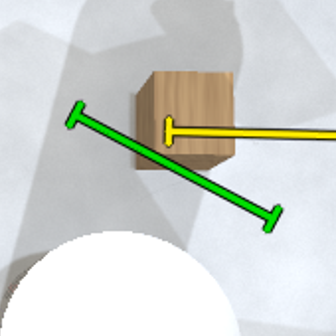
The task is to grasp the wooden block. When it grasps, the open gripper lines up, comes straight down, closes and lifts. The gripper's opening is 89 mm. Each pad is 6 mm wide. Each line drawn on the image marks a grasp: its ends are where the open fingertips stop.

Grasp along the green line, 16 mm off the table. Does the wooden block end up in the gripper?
No
